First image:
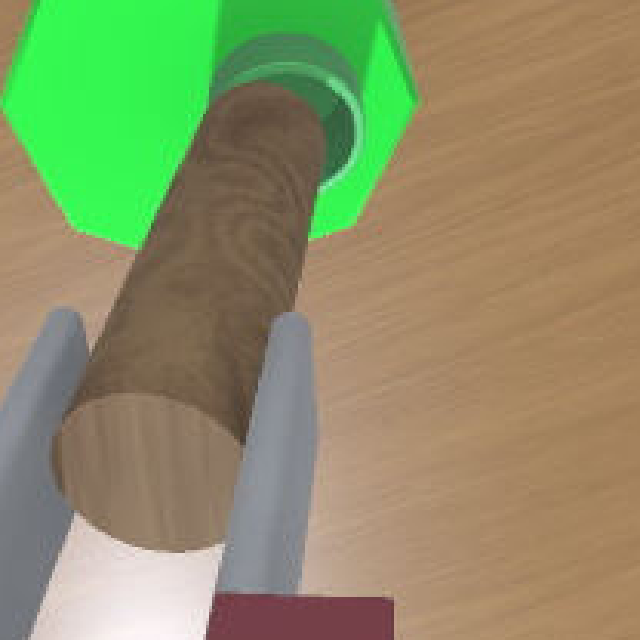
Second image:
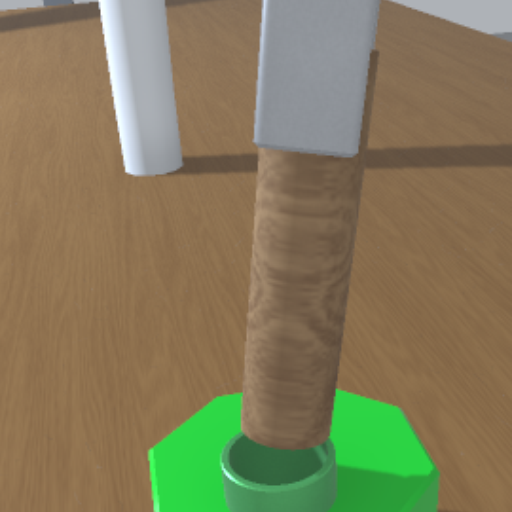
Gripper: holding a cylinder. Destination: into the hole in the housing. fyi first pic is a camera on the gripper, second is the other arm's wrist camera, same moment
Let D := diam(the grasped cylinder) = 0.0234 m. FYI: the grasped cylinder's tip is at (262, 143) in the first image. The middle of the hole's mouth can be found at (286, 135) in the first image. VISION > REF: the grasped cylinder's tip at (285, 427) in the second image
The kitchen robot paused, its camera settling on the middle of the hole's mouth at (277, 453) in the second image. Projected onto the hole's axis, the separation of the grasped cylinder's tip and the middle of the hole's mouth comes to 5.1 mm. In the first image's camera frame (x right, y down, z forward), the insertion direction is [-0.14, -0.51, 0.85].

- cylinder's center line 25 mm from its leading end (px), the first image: (240, 207)
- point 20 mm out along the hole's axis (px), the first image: (290, 195)
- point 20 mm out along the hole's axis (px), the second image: (272, 388)
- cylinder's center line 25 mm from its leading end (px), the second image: (294, 337)
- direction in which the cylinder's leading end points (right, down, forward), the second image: [-0.09, 0.89, 0.46]
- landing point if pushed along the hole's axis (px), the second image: (286, 443)
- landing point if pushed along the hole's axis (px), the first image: (261, 128)
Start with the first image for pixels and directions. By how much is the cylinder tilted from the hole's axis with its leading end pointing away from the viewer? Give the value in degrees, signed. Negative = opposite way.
7
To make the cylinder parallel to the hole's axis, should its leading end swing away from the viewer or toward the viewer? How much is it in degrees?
7 degrees toward
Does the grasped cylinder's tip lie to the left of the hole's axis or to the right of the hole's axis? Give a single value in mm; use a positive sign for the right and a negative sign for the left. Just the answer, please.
-5
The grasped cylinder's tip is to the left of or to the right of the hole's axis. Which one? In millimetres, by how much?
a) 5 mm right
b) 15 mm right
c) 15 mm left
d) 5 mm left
d
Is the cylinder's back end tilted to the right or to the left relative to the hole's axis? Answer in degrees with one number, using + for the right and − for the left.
-8
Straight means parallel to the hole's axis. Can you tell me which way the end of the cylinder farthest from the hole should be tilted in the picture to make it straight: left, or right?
Right
